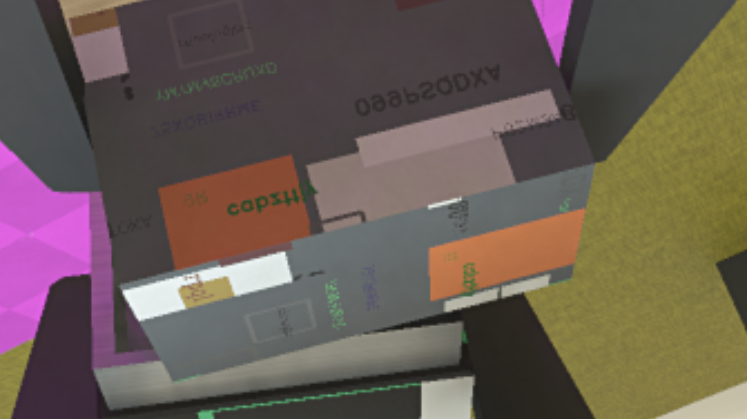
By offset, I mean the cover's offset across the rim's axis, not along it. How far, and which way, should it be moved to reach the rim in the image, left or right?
10.0 mm left
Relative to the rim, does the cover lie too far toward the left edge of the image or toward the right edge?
It lies too far toward the right edge.
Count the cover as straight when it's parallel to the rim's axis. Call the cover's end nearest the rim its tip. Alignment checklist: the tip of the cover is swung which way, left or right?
right
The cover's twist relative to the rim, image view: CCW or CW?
CCW
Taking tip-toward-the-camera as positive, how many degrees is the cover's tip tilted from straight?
-8 degrees
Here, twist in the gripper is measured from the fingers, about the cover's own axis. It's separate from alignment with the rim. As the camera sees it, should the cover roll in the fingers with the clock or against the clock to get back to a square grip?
with the clock
